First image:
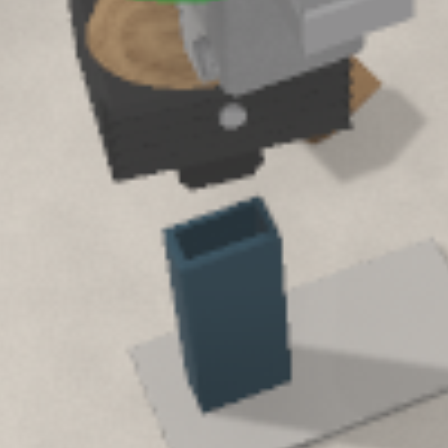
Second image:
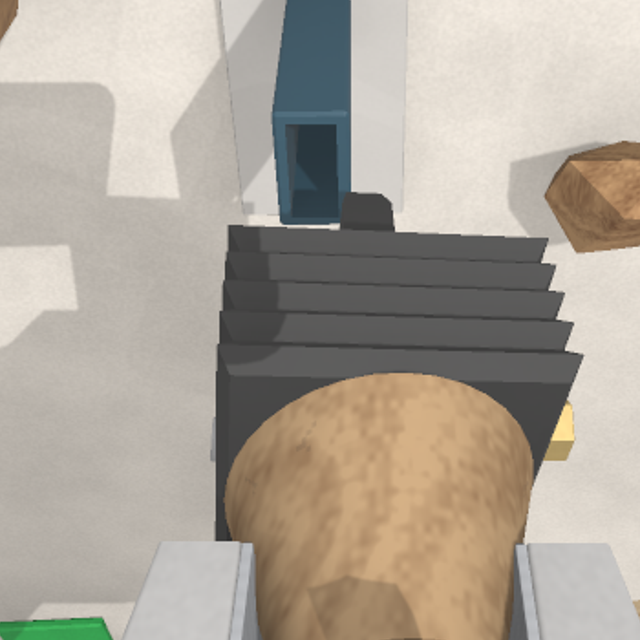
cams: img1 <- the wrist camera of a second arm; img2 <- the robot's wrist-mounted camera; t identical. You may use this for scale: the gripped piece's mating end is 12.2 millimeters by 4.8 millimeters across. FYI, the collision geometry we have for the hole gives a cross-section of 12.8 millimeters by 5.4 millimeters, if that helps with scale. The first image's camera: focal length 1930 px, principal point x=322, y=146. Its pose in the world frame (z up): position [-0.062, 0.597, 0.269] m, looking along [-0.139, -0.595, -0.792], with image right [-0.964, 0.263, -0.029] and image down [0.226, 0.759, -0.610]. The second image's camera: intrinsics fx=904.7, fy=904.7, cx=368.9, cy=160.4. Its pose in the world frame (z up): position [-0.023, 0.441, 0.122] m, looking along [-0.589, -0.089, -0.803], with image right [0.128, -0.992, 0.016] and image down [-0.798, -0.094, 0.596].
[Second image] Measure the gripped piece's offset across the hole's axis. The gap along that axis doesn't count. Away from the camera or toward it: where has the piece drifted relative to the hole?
Away from it

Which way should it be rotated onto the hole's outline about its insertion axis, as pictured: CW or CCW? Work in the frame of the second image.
CCW

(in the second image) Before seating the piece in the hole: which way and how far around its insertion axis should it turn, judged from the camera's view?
counterclockwise 6°

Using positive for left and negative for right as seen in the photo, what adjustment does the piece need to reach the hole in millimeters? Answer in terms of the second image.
+5.1 mm

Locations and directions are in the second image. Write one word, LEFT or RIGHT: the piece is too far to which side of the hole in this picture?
RIGHT

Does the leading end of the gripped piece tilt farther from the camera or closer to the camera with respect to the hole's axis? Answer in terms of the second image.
closer

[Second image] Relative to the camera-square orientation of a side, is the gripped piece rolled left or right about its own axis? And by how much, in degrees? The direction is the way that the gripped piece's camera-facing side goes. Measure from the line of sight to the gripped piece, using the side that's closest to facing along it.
9° right

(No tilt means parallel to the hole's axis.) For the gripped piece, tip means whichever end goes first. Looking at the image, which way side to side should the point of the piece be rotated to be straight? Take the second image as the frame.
Right

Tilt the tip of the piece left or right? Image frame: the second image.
Right

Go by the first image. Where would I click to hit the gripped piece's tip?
x=218, y=174

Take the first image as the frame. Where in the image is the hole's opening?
x=221, y=231

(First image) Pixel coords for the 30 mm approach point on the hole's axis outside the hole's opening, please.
x=205, y=100

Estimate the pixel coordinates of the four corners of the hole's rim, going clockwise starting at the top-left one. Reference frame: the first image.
x=173, y=232, x=255, y=203, x=269, y=230, x=186, y=260

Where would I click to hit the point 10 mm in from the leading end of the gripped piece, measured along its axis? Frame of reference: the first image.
x=214, y=128

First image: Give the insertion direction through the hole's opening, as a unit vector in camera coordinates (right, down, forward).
[0.03, 0.61, 0.79]

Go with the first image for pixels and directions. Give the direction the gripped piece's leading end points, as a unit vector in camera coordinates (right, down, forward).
[0.01, 0.65, 0.76]

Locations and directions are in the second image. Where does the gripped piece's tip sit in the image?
x=359, y=225

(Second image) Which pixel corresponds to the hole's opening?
x=312, y=172

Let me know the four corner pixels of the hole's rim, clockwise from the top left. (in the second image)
x=284, y=124, x=336, y=124, x=338, y=217, x=291, y=217

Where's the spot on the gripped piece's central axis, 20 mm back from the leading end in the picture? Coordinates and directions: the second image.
x=370, y=380

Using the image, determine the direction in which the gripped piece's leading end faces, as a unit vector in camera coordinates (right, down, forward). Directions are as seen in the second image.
[-0.06, -0.62, 0.78]

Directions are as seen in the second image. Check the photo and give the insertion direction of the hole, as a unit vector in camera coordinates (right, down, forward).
[-0.02, -0.60, 0.80]

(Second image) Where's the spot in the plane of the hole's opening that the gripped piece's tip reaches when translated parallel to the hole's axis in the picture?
x=359, y=186

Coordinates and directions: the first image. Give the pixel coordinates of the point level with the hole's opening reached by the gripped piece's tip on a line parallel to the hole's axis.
x=221, y=201

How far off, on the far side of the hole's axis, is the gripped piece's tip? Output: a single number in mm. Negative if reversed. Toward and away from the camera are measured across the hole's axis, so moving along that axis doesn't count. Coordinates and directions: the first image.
5.4

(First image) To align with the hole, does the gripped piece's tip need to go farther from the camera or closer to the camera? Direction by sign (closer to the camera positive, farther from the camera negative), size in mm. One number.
5.4
